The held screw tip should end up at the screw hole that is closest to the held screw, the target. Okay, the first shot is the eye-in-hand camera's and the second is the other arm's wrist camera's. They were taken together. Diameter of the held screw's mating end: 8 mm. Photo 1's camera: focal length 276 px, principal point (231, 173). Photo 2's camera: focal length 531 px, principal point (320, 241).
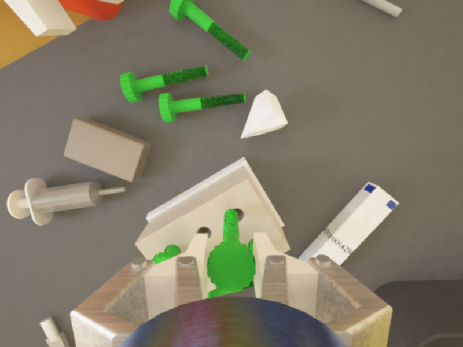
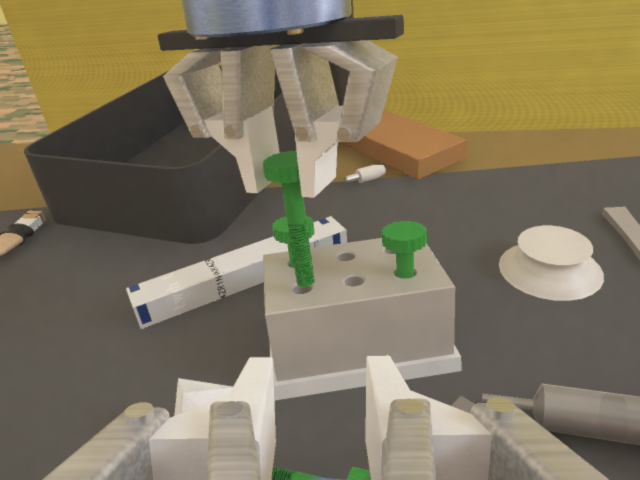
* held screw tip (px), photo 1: (230, 214)
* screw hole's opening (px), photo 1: (237, 215)
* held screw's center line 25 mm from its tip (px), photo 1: (231, 234)
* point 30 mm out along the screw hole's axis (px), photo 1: (238, 240)
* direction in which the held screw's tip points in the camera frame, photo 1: [-0.01, -0.23, 0.97]
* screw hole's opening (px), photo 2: (302, 287)
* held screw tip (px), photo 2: (305, 282)
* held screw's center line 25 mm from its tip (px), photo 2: (298, 231)
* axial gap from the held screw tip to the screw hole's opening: 4.9 mm
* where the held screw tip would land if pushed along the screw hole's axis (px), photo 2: (307, 292)
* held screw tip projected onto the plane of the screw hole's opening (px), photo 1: (230, 211)
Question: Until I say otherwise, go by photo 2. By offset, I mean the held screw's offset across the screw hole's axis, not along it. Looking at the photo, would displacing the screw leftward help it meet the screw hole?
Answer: Yes
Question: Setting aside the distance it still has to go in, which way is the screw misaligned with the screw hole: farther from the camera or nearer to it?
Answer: Nearer
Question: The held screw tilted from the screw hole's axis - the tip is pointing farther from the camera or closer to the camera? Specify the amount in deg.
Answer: 2° farther
